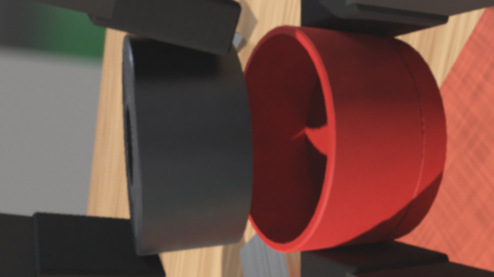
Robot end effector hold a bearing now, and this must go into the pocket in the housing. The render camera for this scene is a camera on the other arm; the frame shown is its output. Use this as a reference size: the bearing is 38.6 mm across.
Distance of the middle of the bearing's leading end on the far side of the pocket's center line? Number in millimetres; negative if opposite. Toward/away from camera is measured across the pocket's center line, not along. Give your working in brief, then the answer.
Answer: Leading end at (226, 140), pocket at (274, 138)
Gap along the axis ≈ 7.7 mm
Pushed straight in, it lands at (263, 140)
Its miss has a component of 11.1 px away from the camera
Scale that way ≈ 2.24 px/mm
Offset = 11.1 / 2.24 = 5.0 mm
Answer: 5.0
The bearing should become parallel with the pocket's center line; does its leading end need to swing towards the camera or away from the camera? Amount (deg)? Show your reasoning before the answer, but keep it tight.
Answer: If it were straight, the bearing would be seen about 69° from end-on
It's seen about 78° from end-on
Its tail end leans 78 - 69 = 9° away from the camera, so its leading end points towards the camera
Answer: 9 degrees away
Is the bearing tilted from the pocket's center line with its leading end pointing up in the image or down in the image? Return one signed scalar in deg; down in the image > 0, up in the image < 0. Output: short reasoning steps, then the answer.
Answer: Leading end at (226, 140)
10 mm back along its center line: (170, 143)
If it were straight, that would be at (172, 140)
The difference has a component of 2.8 px down in the image
At about 5.57 px/mm, that's 2.8 / 5.57 = 0.5 mm
Its tail end leans asin(0.5 / 10) = 3° that way, so its leading end points up in the image
Answer: -3
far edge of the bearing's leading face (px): (207, 139)
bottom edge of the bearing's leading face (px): (231, 242)
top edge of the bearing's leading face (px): (220, 37)
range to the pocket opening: 10.9 cm
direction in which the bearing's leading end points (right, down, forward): [0.92, -0.05, 0.39]
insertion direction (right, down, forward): [0.85, 0.00, 0.53]
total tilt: 9 degrees
